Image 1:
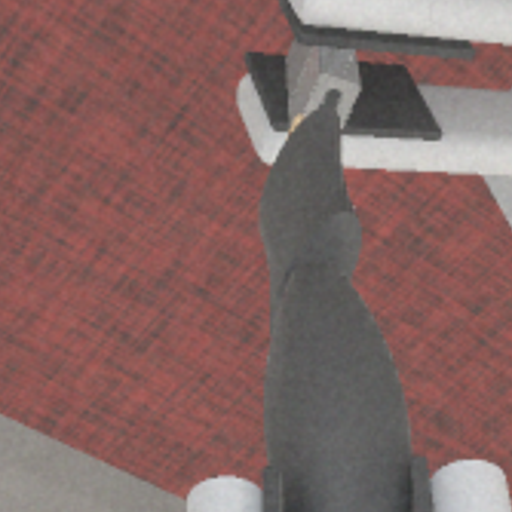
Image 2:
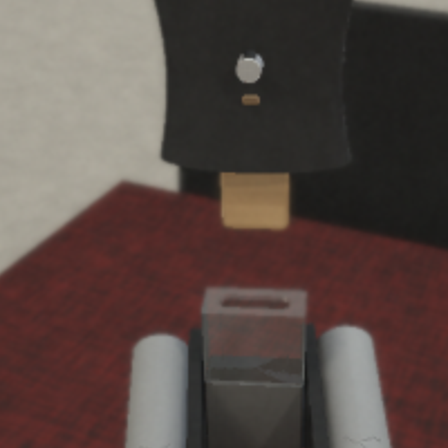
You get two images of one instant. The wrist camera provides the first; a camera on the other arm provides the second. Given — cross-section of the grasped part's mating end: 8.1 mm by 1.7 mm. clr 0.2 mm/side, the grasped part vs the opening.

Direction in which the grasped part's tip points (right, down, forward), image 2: [0.02, 0.84, 0.54]
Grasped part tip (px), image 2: (255, 225)
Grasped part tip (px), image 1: (292, 137)
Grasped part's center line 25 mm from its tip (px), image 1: (310, 255)
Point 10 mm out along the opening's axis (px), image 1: (329, 156)
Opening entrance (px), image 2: (254, 301)
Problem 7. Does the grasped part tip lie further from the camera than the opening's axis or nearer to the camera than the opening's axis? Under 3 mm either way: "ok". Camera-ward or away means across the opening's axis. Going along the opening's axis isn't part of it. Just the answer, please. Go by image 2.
Further
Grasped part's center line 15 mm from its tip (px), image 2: (253, 109)
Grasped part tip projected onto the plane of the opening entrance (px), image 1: (290, 106)
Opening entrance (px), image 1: (325, 116)
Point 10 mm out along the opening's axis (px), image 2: (253, 228)
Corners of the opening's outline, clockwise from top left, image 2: (221, 296), (289, 298), (288, 307), (219, 305)
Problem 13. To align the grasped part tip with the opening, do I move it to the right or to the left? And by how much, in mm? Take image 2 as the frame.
0.2 mm left
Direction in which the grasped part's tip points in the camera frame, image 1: [-0.11, -0.72, 0.69]
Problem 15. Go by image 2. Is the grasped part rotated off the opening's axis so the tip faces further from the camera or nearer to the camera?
Further
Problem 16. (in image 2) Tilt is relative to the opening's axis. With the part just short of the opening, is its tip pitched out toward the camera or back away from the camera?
Back away from the camera
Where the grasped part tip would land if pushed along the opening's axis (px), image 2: (256, 280)
